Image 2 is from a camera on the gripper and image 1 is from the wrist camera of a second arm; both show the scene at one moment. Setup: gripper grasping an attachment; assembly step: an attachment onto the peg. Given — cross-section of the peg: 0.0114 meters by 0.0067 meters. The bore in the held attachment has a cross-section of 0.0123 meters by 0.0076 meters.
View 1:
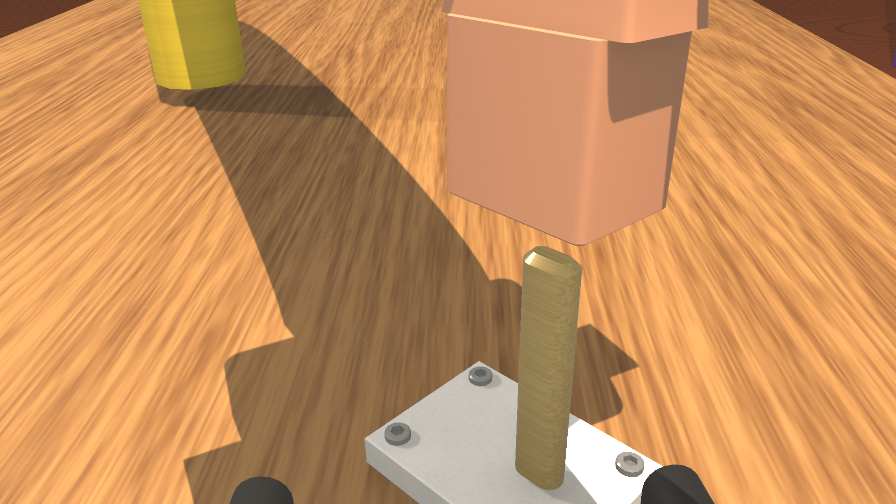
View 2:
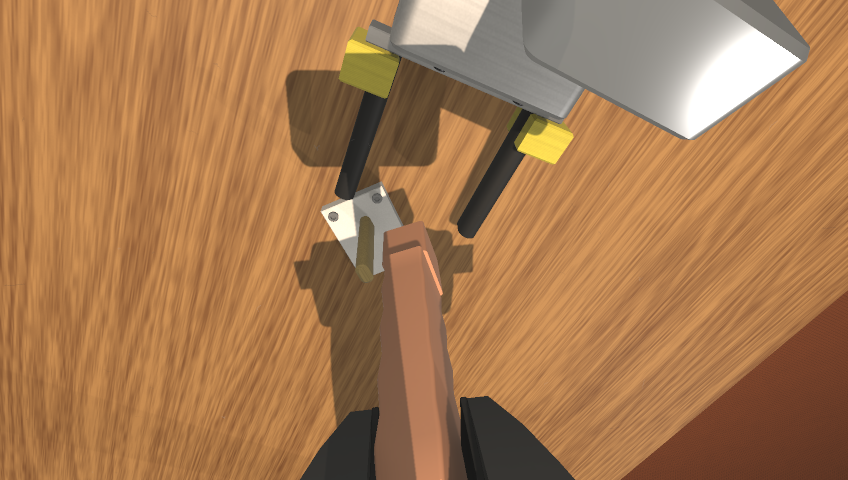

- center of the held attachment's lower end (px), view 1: (553, 199)
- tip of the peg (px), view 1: (552, 254)
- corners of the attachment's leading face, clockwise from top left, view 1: (442, 191), (533, 162), (669, 208), (579, 249)
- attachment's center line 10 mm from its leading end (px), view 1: (559, 112)
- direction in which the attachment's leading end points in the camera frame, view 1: [0.00, 0.89, 0.45]
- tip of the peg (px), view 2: (364, 275)
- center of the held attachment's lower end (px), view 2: (411, 247)
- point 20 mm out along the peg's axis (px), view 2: (362, 302)
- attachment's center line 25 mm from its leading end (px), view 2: (414, 290)
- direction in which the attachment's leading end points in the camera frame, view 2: [-0.07, -0.53, 0.84]
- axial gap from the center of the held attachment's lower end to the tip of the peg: 28.6 mm
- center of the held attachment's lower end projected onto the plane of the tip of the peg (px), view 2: (406, 213)
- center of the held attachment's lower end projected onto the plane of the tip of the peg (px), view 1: (541, 397)

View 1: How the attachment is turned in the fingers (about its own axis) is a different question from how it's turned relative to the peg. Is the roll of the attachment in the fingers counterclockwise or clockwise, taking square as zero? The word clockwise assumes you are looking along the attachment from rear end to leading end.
counterclockwise

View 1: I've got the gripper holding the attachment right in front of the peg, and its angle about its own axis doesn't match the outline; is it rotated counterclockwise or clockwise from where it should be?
It's rotated 4° clockwise from where it should be.

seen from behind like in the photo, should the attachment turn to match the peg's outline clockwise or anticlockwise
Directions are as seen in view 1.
anticlockwise

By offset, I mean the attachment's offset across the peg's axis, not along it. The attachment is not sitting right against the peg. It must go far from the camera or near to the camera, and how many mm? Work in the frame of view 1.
Far from the camera, by 38.4 mm.

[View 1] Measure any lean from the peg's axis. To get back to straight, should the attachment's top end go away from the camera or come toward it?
Toward

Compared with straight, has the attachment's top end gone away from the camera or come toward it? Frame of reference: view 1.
Away

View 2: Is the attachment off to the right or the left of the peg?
It's off to the right.

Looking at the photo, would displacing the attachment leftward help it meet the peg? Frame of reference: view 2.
Yes
